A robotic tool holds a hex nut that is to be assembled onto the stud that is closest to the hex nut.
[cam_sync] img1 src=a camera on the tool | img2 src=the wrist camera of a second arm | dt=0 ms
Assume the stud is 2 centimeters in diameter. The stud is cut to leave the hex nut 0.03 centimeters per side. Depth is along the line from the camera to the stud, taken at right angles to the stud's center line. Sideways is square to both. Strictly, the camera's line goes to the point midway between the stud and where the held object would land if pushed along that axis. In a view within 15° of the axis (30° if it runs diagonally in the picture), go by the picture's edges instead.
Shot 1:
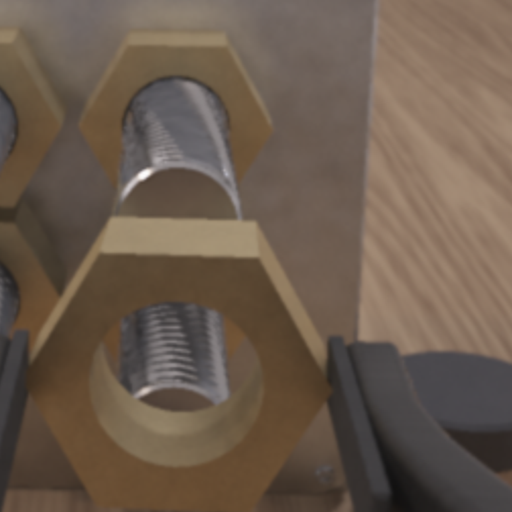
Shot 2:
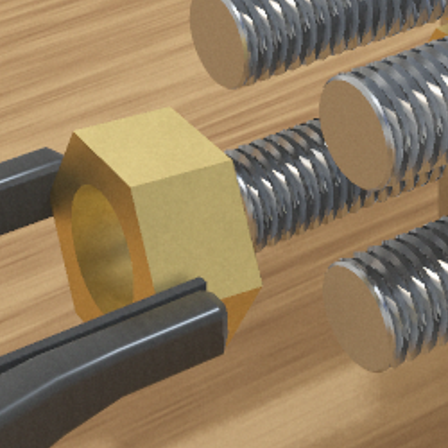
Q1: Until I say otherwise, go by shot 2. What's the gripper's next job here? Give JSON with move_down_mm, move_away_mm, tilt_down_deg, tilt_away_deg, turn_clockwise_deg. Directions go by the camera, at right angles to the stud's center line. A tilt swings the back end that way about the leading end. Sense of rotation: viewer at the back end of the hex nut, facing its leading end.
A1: {"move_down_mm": -4.7, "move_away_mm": -3.2, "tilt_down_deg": 4, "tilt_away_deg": 0, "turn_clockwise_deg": 0}
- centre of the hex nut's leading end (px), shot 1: [180, 337]
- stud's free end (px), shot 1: [177, 225]
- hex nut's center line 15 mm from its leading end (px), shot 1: [176, 379]
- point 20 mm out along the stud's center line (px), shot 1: [178, 271]
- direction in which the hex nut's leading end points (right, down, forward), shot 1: [0.06, -0.22, 0.97]
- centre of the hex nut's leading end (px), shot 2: [200, 224]
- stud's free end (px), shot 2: [352, 134]
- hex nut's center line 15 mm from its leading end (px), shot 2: [113, 249]
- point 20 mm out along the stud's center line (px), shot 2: [248, 173]
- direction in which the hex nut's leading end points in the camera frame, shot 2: [0.89, -0.15, 0.43]
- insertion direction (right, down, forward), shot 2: [0.87, -0.22, 0.45]
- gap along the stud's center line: 29 mm
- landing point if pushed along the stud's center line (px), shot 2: [353, 165]
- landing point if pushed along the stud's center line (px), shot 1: [178, 261]
